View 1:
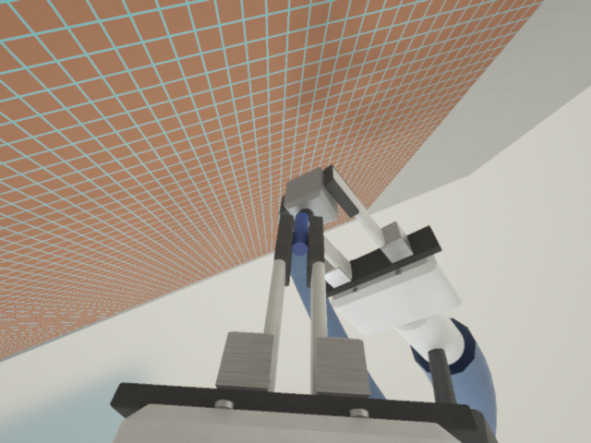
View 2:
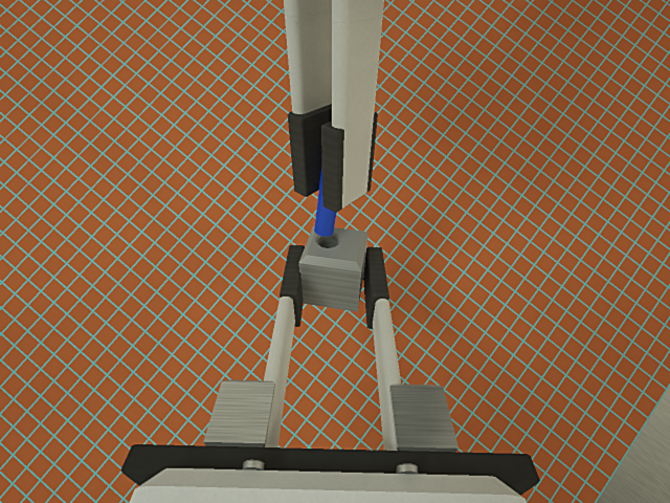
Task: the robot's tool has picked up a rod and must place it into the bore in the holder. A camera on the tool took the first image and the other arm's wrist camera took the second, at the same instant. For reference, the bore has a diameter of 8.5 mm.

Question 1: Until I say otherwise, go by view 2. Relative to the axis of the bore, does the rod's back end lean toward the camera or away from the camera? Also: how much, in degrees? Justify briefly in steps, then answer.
Tip at (323, 231)
10 mm back along its center line: (326, 208)
If it were straight, that would be at (323, 210)
The difference has a component of 2.4 px away from the camera
At about 1.52 px/mm, that's 2.4 / 1.52 = 1.6 mm
Its back end leans asin(1.6 / 10) = 9° that way, so its tip points toward the camera
Final answer: away, 9°
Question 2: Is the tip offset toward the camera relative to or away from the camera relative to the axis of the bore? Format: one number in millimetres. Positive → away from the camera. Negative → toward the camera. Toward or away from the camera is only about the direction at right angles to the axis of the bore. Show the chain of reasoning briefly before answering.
View 2: tip at (323, 231), bore at (328, 239)
View 1: tip at (301, 218), bore at (305, 215)
Let g be the gap along the axis, d the offset away from view 2's camera, and s the offset to the right in view 2
s ≈ -1.7 mm
In view 2 it looks 3.4 mm out along the axis: 0.76 g + 0.65 d + 0.01 s = 3.4
In view 1 it looks 1.9 mm out along the axis: 0.63 g - 0.58 d - 0.52 s = 1.9
Solving: g = 3.1 mm, d = 1.6 mm
Final answer: 1.6
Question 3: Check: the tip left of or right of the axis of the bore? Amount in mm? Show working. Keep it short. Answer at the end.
Tip at (323, 231), bore at (328, 239)
Gap along the axis ≈ 3.1 mm
Pushed straight in, it lands at (324, 237)
Its miss has a component of 4.2 px left
Scale that way ≈ 2.47 px/mm
Offset = 4.2 / 2.47 = 1.7 mm
Final answer: left, 1.7 mm
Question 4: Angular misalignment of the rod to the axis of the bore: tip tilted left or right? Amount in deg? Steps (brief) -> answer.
Tip at (323, 231)
10 mm back along its center line: (326, 208)
If it were straight, that would be at (323, 210)
The difference has a component of 3.5 px right
At about 2.63 px/mm, that's 3.5 / 2.63 = 1.3 mm
Its back end leans asin(1.3 / 10) = 7° that way, so its tip points left
Final answer: left, 7°
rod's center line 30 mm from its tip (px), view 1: (299, 247)
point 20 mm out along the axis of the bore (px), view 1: (305, 239)
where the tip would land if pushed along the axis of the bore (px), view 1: (301, 214)
